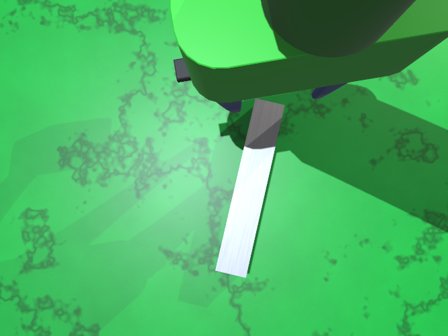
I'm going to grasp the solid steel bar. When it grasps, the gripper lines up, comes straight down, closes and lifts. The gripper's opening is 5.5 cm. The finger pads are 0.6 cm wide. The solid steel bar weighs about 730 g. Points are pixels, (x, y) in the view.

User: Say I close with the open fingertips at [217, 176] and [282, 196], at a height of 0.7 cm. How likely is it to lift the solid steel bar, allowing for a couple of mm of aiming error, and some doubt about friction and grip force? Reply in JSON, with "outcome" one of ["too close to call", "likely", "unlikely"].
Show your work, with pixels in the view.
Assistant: Way in: clear.
The fingers overlap it by 2.4 cm from their tips.
Width at the pads: 2.2 cm
Once gripped, the pads press on it head-on.
Weight: about 730 g
Center of mass: [249, 186], 0.1 cm horizontally from the middle of where it's gripped
The pads can hold that.
Answer: {"outcome": "likely"}
